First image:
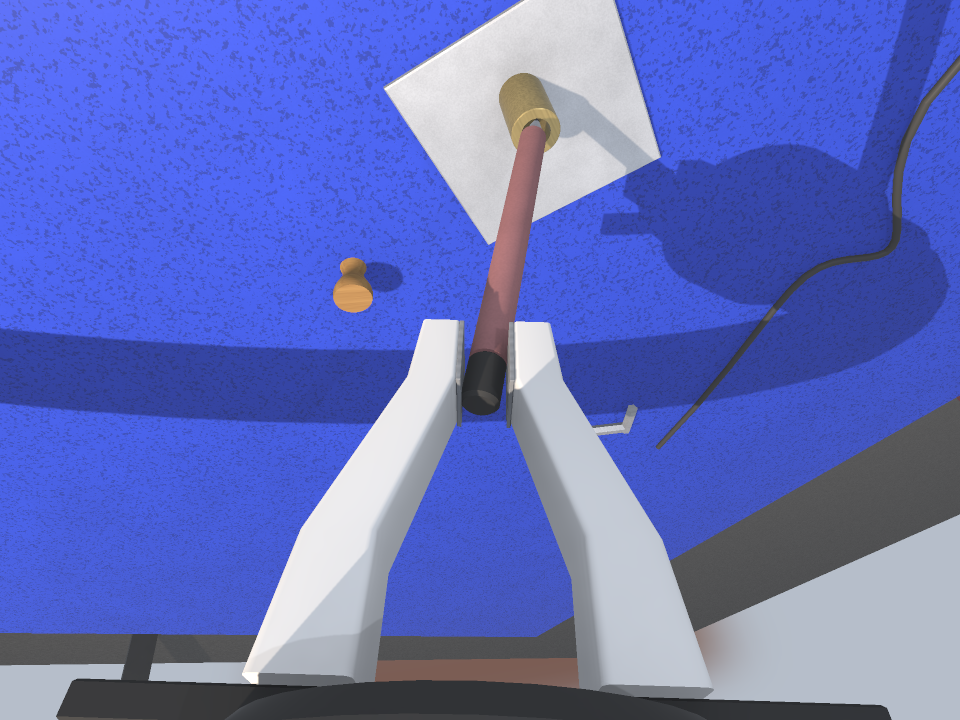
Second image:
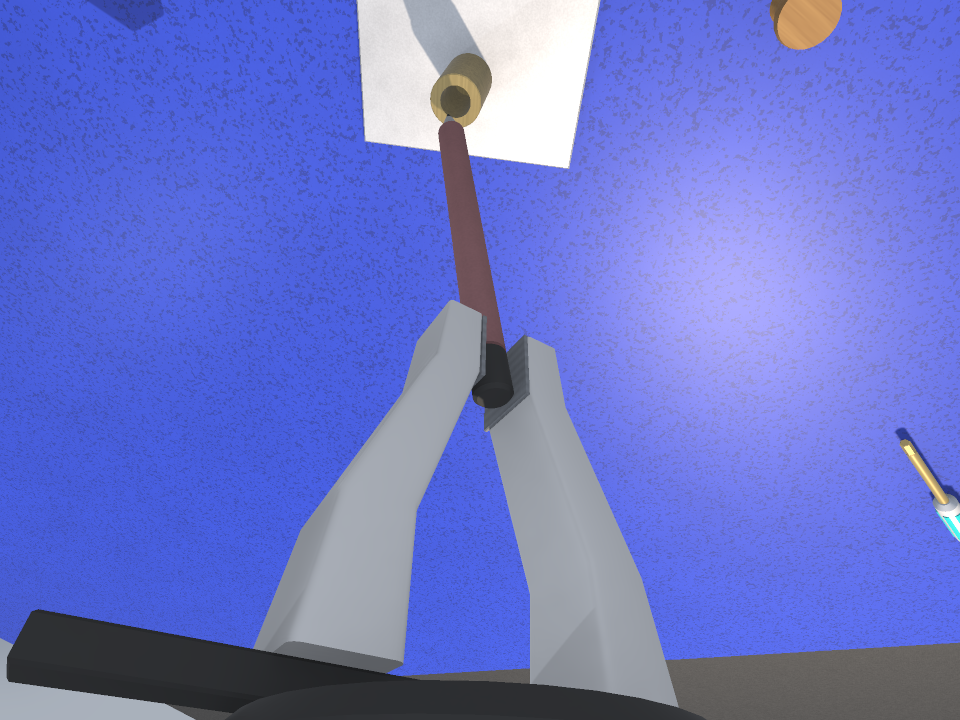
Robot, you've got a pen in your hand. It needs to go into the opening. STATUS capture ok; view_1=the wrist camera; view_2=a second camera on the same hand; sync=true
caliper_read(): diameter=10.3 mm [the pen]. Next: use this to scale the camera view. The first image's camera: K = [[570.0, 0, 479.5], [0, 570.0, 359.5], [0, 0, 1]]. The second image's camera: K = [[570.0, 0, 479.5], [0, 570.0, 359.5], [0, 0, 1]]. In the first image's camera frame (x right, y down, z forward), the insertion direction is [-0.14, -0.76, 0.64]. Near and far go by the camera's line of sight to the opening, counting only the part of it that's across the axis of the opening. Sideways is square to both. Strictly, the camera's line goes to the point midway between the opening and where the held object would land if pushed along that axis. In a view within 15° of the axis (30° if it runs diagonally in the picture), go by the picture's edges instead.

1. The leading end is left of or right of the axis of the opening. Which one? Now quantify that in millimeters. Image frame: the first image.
right, 2.4 mm
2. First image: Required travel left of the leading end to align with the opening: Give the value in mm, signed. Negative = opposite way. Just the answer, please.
2.4
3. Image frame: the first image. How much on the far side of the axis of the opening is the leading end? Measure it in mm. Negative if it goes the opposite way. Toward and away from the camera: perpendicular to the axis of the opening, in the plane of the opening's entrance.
-5.6
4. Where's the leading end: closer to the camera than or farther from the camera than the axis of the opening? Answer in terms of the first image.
closer
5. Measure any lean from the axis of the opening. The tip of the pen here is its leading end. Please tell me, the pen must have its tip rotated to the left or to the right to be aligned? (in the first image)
To the left.
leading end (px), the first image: (536, 119)
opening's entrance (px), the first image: (536, 133)
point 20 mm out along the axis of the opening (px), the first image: (546, 158)
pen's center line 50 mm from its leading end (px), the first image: (522, 188)
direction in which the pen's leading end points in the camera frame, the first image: [0.16, -0.76, 0.63]
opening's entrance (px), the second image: (455, 101)
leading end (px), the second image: (448, 115)
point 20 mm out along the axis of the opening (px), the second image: (445, 118)
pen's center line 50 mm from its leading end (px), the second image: (459, 183)
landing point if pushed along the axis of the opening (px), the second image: (448, 114)
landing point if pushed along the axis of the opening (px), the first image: (536, 119)
